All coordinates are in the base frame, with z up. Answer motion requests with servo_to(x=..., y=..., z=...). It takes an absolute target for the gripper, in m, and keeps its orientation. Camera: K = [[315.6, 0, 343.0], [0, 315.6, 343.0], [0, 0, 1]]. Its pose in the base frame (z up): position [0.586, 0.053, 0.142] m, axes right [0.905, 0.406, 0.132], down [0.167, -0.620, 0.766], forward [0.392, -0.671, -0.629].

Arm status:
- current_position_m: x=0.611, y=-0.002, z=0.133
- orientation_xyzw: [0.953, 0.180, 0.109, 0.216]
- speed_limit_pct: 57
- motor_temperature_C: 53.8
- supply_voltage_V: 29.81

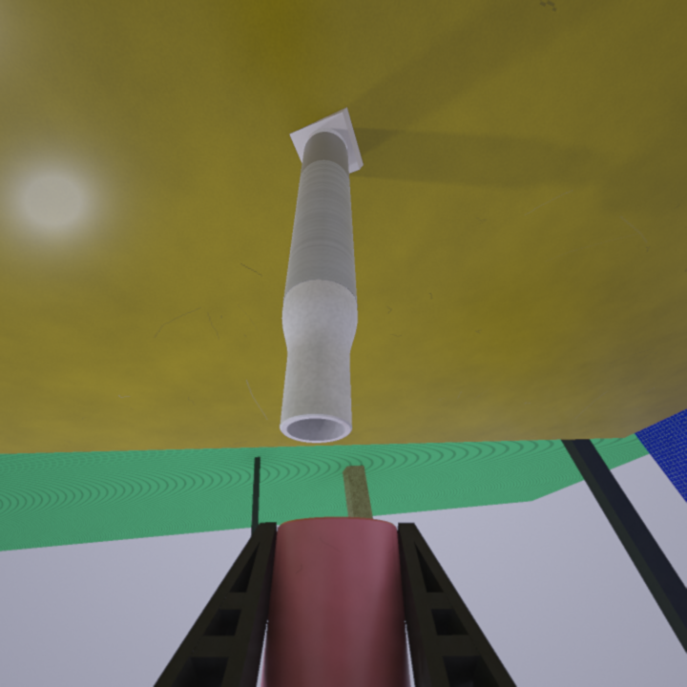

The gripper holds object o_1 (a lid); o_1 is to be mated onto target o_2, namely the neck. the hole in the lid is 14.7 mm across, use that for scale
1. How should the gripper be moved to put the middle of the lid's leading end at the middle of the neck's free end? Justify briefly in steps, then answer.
Now at x=0.611, y=-0.002, z=0.133
Move by x=-0.004, y=0.005, z=-0.015
x: 0.611 - 0.004 = 0.607
y: -0.002 + 0.005 = 0.003
z: 0.133 - 0.015 = 0.118
Answer: servo_to(x=0.607, y=0.003, z=0.118)

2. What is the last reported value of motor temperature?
53.8 C
